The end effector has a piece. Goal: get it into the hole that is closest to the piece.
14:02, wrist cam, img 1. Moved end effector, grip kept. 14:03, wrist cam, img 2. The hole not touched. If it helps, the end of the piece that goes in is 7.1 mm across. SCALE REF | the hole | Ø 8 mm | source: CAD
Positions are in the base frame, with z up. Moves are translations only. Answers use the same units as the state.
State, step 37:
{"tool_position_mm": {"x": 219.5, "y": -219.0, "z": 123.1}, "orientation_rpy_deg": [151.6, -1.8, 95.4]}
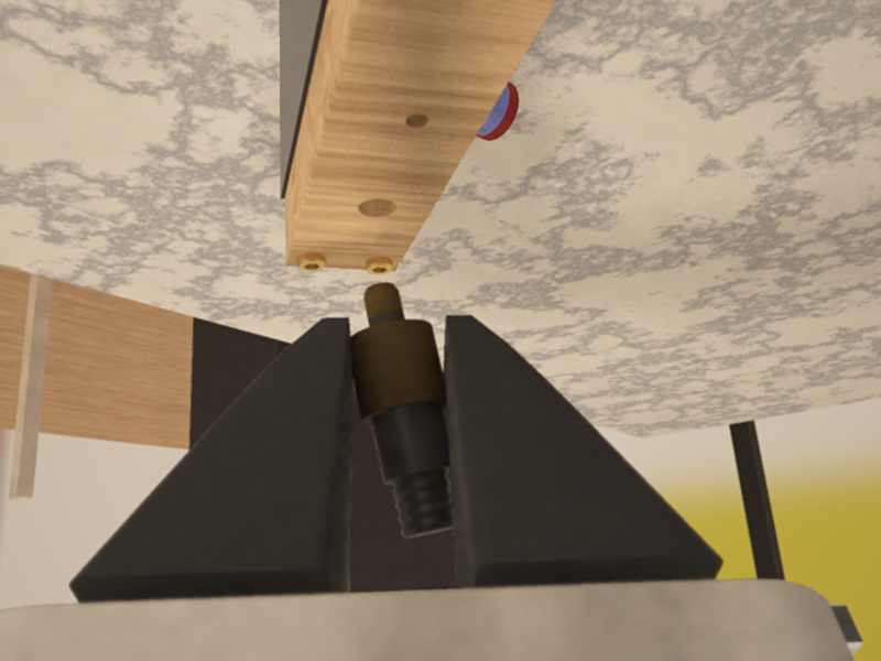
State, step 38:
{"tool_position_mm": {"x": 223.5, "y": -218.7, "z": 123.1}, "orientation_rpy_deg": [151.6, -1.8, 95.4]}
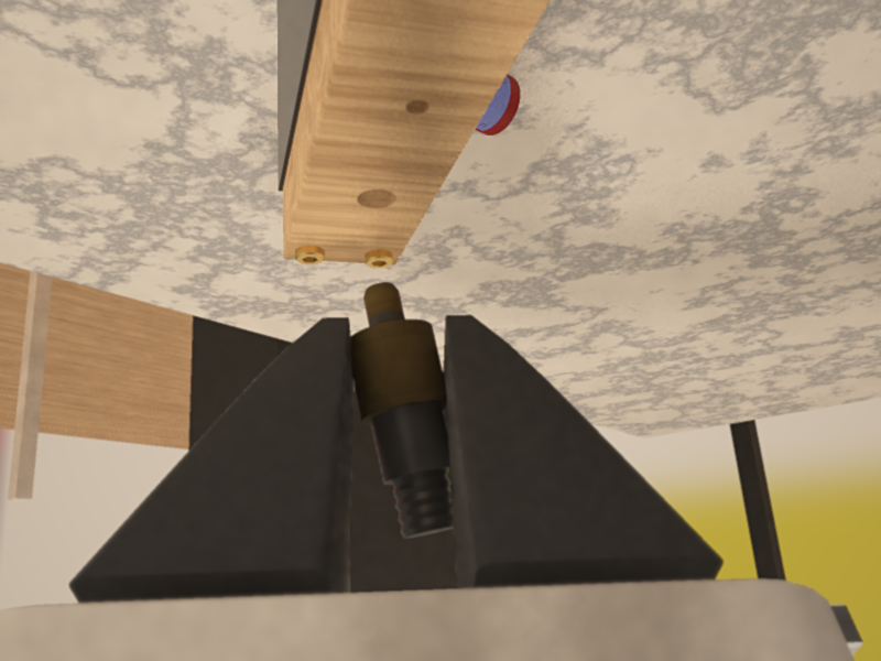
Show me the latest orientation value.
[151.6, -1.8, 95.4]
